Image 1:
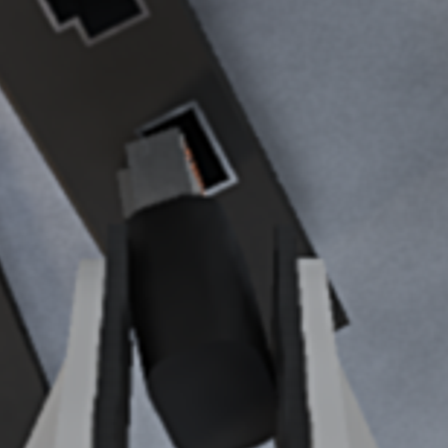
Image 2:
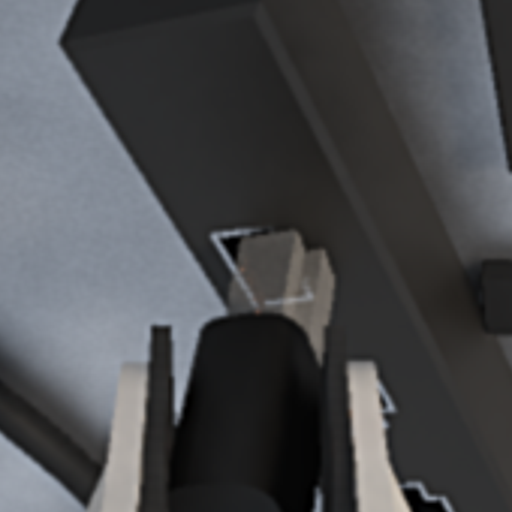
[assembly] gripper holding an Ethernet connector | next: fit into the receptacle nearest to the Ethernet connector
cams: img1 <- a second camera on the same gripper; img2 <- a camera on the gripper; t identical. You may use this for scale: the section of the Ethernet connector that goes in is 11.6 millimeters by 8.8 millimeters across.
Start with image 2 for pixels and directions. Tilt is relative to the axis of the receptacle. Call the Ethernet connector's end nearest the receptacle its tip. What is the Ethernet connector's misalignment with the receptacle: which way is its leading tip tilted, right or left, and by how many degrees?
Left, 3 degrees

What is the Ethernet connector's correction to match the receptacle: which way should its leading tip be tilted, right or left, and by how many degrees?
Right, 3 degrees

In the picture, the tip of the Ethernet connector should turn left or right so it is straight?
right

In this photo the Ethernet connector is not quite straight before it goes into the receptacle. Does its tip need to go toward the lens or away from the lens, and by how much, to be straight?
Toward the lens, 6°

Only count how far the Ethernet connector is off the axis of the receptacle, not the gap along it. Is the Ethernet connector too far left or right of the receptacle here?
right

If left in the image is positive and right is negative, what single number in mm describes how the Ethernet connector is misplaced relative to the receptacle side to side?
-2.4 mm

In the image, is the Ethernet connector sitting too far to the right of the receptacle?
Yes

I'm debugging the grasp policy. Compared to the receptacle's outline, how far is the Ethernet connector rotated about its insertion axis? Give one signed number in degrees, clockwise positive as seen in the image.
5°

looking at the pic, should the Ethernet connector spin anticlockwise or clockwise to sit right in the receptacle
anticlockwise

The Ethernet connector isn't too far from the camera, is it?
No, it isn't.

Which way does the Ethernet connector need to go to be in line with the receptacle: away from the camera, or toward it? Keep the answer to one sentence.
It needs to go away from the camera.
